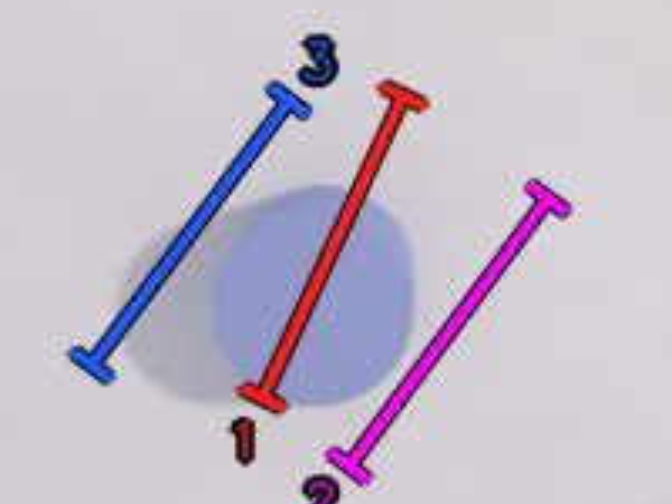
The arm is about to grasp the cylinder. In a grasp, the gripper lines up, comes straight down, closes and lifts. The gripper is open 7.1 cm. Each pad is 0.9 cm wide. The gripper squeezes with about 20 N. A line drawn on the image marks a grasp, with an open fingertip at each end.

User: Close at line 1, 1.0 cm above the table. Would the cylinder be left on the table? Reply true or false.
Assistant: false
